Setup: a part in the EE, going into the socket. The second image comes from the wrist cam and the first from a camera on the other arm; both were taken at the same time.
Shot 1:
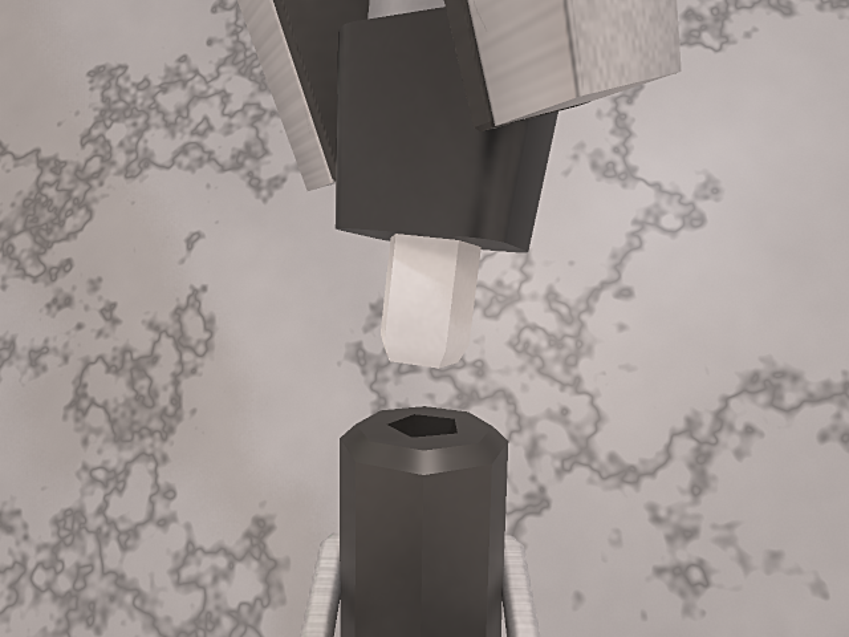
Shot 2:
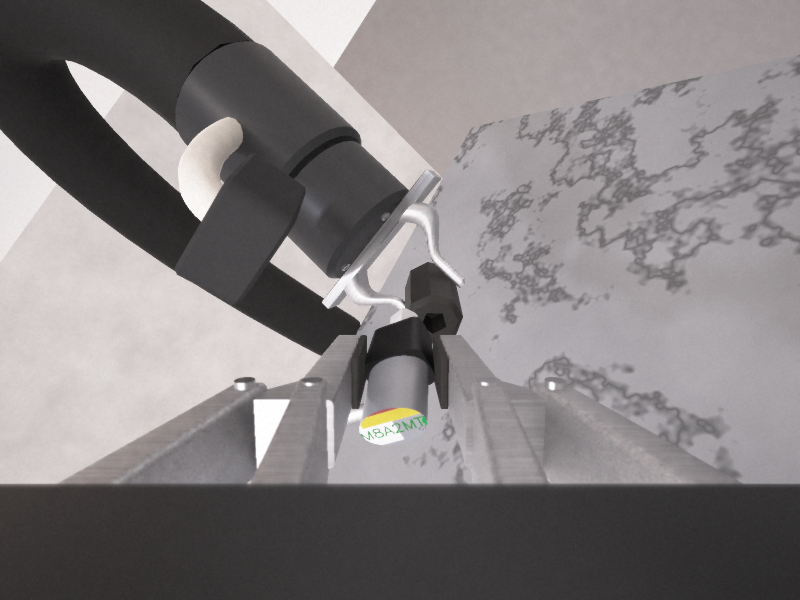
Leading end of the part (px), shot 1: (419, 359)
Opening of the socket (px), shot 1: (424, 425)
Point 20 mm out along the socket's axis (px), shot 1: (427, 300)
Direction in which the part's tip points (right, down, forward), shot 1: [-0.11, 0.99, 0.10]
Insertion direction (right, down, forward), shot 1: [-0.02, 0.99, 0.11]
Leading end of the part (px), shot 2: (405, 316)
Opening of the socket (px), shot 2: (433, 322)
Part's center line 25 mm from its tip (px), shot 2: (400, 355)
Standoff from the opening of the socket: 13.8 mm
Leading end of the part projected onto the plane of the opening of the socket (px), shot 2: (405, 300)
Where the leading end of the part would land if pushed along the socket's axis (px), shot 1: (417, 469)
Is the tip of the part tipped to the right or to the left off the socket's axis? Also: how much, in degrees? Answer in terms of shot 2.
Right, 4 degrees
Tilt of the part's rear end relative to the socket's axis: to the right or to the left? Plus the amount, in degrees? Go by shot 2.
Left, 4 degrees
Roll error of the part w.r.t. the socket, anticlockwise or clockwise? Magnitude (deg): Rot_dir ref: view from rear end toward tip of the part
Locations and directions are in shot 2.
Clockwise, 27 degrees
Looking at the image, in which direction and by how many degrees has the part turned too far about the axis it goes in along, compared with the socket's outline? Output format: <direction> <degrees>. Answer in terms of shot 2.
clockwise 27
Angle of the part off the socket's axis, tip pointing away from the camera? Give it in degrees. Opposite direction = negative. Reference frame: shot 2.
-4
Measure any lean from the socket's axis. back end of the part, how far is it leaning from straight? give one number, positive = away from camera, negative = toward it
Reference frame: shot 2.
+4°
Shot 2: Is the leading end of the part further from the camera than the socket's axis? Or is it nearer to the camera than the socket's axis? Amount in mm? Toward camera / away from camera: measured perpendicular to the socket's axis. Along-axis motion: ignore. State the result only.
Nearer, 12.1 mm
